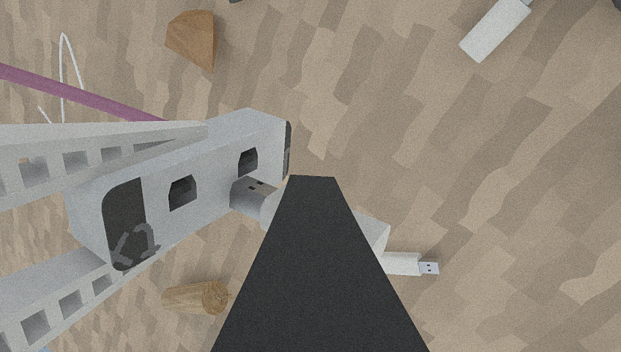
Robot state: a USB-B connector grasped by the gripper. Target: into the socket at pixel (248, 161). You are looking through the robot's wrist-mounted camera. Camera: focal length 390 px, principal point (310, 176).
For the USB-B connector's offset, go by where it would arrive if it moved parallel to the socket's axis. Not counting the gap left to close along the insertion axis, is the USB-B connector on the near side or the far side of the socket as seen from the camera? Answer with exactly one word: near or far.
near

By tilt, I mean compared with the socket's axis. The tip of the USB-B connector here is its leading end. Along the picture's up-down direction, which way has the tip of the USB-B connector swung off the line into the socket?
Downward

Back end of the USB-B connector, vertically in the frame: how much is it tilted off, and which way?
2°, up

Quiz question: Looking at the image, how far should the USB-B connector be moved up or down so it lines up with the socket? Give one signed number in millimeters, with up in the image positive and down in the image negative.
+8.3 mm

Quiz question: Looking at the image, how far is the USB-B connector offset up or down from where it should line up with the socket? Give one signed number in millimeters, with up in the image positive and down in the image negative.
-8.3 mm

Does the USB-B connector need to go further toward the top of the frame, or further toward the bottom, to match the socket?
Further toward the top

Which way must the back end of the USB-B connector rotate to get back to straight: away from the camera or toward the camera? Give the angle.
Toward the camera, 4°

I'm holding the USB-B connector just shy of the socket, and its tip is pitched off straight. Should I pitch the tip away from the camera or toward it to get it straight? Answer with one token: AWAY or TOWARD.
AWAY

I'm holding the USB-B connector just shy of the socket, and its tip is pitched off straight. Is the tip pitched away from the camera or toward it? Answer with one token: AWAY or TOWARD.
TOWARD
